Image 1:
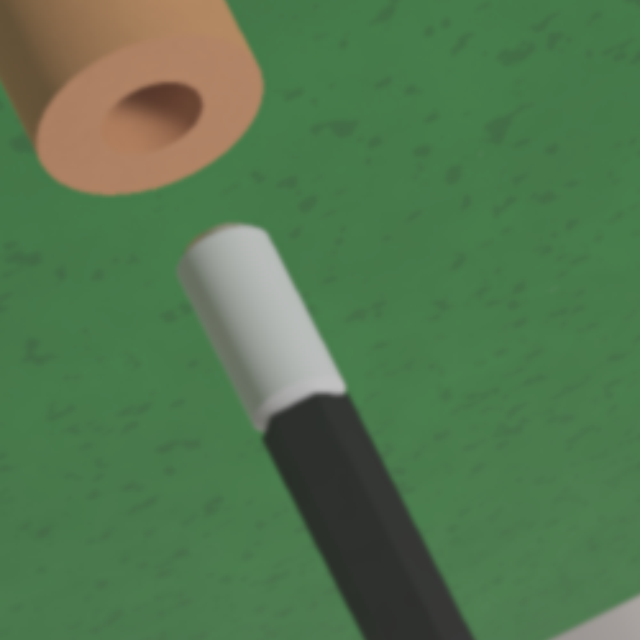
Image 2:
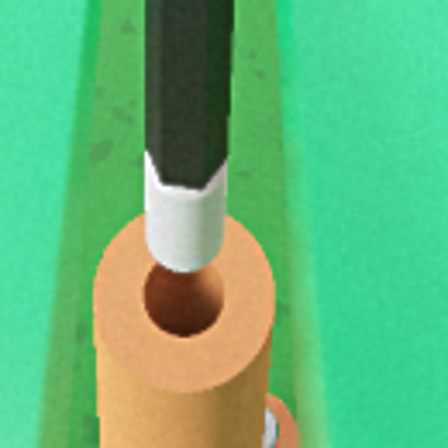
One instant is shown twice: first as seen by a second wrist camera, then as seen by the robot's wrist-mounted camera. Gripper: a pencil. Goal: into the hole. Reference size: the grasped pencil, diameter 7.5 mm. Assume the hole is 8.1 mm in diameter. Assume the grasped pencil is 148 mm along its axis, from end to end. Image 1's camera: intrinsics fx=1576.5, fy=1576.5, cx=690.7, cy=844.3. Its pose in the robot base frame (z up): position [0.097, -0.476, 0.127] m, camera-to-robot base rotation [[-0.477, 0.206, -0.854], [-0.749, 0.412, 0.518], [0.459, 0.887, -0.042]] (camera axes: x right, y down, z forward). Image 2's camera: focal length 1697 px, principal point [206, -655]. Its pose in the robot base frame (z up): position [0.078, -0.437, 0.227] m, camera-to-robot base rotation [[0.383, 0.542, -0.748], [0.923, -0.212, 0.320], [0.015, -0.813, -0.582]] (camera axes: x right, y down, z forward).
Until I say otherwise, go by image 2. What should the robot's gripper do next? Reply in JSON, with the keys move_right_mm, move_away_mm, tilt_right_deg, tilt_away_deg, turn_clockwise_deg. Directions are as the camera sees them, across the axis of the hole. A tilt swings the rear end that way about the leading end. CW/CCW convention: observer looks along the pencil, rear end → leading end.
{"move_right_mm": 0.0, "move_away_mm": 0.0, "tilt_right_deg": 0, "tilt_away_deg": 0, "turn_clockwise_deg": 0}
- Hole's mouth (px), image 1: [152, 118]
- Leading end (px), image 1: [217, 246]
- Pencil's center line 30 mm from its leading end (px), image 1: [395, 593]
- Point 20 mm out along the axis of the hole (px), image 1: [270, 347]
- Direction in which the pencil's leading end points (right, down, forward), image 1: [-0.46, -0.89, 0.04]
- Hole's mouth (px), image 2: [184, 294]
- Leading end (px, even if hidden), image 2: [185, 236]
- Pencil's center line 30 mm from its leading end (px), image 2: [188, 56]
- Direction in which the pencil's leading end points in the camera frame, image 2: [-0.02, 0.81, 0.58]
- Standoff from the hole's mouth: 11 mm
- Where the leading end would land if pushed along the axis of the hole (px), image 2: [184, 293]
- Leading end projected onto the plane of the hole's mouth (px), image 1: [152, 119]
